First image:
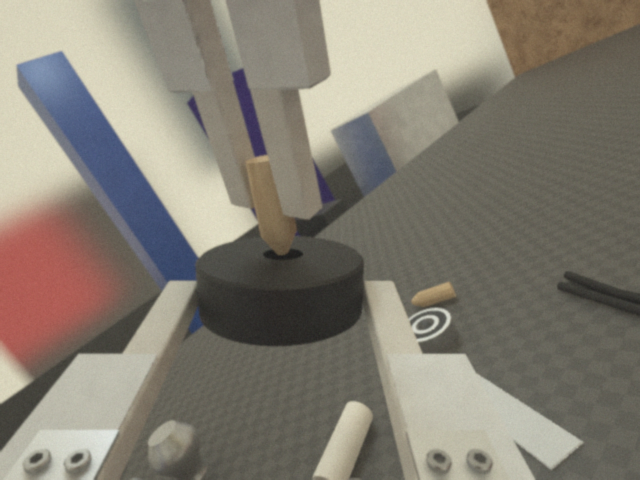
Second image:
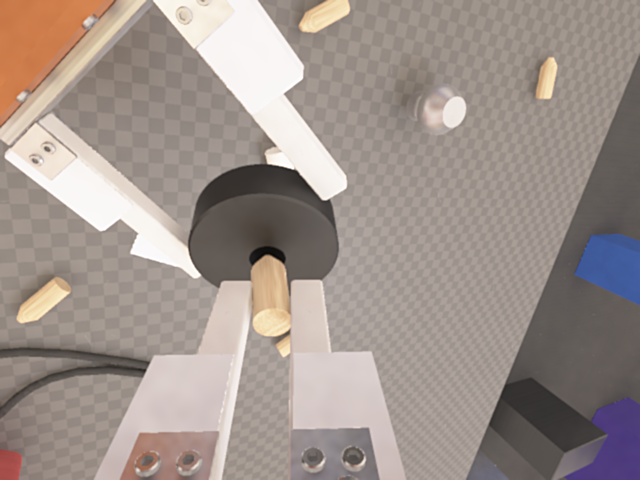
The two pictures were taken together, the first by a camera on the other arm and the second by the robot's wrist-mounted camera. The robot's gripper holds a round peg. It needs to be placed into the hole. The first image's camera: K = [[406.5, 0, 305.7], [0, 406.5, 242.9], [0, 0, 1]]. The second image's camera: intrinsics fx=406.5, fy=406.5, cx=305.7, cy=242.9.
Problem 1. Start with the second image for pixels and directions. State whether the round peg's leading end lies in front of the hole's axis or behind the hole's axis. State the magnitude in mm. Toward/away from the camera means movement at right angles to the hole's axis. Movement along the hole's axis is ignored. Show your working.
The second image: leading end at (267, 259), hole at (267, 259)
The first image: leading end at (282, 252), hole at (283, 253)
Let g be the gap along the axis, d the offset away from the second image's camera, and s the offset to the right in the second image
s ≈ 0.0 mm
In the second image it looks 0.2 mm out along the axis: 0.73 g + 0.68 d = 0.2
In the first image it looks -0.2 mm across the axis (right is positive): 0.7 d - 0.72 s = -0.2
Solving: g = 0.5 mm, d = -0.3 mm
So: In front, 0.3 mm
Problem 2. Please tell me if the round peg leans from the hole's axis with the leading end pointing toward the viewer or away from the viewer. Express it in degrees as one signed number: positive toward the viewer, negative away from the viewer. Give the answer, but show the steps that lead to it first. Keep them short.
If it were straight, the round peg would be seen about 47° from end-on
It's seen about 37° from end-on
Its back end leans 47 - 37 = 10° toward the viewer, so its leading end points away from the viewer
So: -10
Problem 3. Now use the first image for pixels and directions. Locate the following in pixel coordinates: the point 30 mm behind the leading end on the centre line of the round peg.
(267, 174)
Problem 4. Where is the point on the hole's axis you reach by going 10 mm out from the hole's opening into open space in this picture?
(282, 228)
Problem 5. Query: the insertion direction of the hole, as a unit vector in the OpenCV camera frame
[0.00, 0.96, 0.27]
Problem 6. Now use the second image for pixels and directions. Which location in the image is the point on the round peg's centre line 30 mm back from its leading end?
(271, 311)
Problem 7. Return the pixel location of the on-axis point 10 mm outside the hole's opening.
(267, 277)
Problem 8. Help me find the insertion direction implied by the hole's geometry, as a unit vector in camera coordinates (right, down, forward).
[-0.06, -0.70, 0.71]
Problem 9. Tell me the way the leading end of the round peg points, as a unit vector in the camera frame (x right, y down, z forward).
[-0.13, -0.57, 0.81]
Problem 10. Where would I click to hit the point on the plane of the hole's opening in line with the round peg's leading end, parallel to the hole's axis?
(267, 258)
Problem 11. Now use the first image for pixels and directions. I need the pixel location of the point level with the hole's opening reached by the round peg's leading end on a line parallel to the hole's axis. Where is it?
(282, 254)
